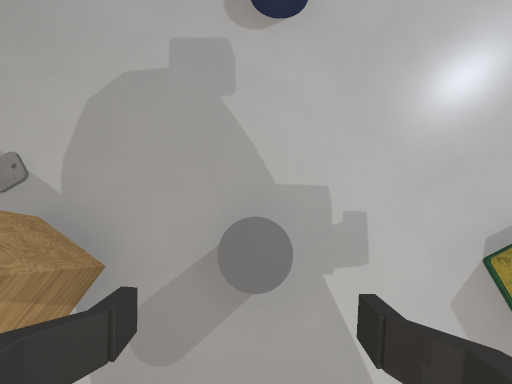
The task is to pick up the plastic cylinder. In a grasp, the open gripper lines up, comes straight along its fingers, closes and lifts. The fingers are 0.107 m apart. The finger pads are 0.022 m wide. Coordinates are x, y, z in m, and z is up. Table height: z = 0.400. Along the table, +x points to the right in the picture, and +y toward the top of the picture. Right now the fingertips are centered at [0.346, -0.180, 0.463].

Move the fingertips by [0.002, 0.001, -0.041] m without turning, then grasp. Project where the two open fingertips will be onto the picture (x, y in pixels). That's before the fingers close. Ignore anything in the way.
[166, 294] and [336, 299]

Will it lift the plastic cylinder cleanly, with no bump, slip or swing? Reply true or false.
false
